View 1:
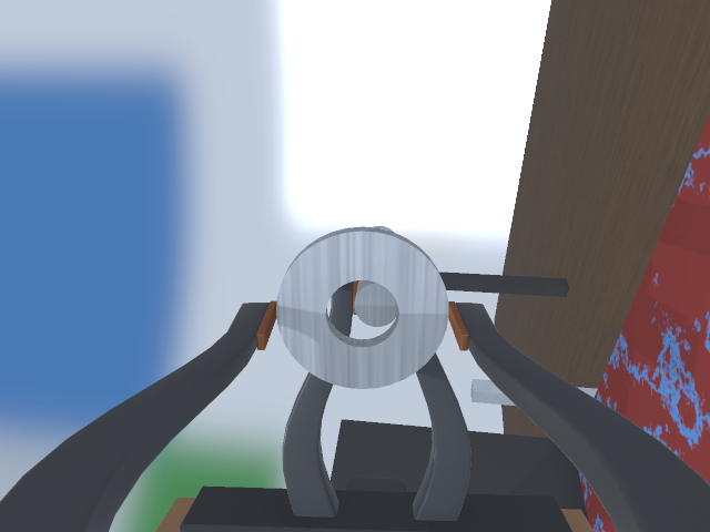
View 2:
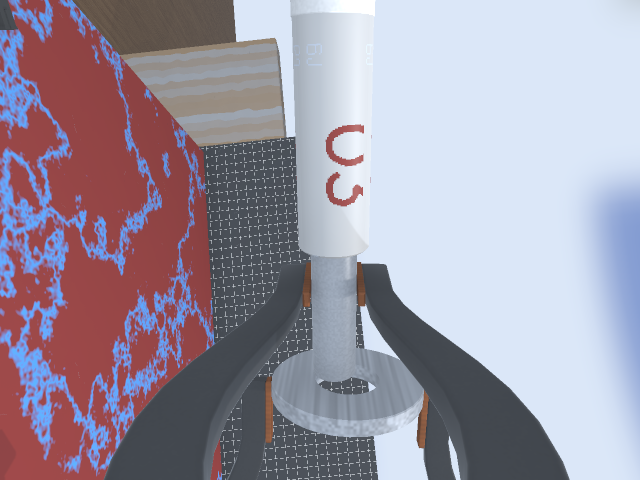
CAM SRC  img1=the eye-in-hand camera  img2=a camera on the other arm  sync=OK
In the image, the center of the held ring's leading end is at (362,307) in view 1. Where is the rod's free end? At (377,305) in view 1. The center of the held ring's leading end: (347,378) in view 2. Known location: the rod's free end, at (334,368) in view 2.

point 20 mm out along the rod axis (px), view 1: (376,328)
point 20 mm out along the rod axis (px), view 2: (334,424)
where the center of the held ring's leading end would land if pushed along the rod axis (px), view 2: (347,368)
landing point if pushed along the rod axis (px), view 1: (362,304)

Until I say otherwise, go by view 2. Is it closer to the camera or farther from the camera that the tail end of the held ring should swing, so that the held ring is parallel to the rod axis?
farther

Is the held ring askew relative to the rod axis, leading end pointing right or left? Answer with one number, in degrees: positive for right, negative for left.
2

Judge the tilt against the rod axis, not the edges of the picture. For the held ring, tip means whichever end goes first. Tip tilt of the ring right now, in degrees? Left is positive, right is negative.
-2°

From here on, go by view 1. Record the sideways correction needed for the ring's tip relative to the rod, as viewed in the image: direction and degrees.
Right, 3°

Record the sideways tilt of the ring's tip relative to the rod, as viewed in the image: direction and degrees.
Left, 3°
